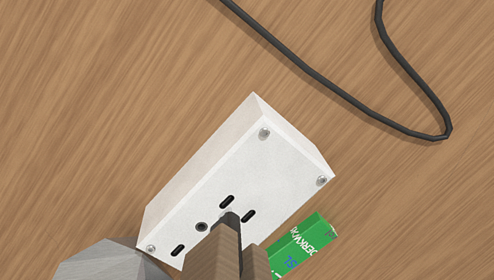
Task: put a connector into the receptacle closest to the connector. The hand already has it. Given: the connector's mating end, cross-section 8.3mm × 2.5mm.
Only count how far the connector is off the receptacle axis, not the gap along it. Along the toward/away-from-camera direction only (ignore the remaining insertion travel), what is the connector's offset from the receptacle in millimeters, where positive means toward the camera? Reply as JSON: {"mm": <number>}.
{"mm": 1}
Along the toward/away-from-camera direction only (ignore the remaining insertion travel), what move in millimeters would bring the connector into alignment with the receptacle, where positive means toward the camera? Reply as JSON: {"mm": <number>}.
{"mm": -1}
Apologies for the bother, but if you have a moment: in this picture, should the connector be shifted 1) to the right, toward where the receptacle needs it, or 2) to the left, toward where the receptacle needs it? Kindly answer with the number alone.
1
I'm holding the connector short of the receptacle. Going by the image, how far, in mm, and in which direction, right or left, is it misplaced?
1 mm, left
